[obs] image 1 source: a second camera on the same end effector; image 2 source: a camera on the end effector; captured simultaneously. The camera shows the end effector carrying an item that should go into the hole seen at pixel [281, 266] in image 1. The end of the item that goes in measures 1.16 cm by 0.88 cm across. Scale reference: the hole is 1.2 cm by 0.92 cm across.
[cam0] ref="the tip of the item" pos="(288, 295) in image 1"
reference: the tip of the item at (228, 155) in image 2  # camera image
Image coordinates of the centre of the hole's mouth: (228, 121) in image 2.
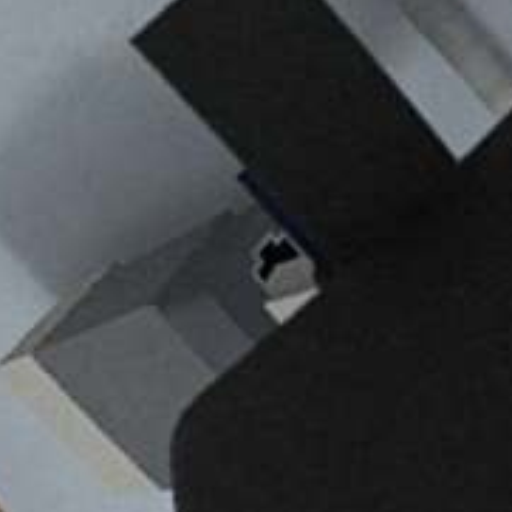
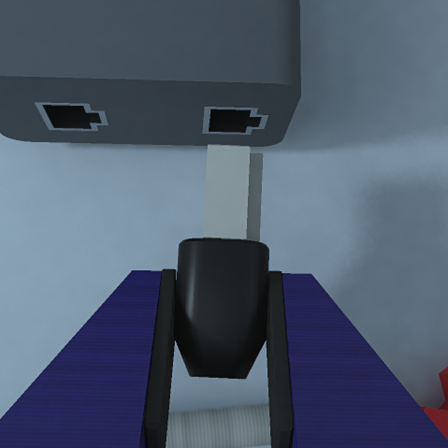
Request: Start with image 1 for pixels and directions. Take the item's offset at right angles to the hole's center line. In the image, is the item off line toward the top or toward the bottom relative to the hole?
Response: Toward the bottom
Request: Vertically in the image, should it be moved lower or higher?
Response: Higher
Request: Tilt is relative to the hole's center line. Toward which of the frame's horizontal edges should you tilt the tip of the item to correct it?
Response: Toward the bottom edge
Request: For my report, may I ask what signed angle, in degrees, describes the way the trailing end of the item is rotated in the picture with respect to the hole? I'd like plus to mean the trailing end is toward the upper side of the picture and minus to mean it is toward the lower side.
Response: -2°
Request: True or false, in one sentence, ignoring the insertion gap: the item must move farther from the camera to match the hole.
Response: True, it must move farther from the camera.
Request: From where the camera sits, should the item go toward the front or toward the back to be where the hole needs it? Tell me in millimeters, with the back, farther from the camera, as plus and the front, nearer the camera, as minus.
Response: +10.5 mm
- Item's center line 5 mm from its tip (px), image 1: (305, 290)
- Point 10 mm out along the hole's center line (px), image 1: (313, 253)
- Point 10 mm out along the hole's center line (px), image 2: (228, 174)
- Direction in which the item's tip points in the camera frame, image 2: [0.05, -0.98, 0.18]
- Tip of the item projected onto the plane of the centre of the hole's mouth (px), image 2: (228, 96)
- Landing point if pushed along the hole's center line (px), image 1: (255, 307)
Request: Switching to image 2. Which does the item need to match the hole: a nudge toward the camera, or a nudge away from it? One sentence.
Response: It needs a nudge away from the camera.
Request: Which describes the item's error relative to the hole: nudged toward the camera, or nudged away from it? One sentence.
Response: It's nudged toward the camera.
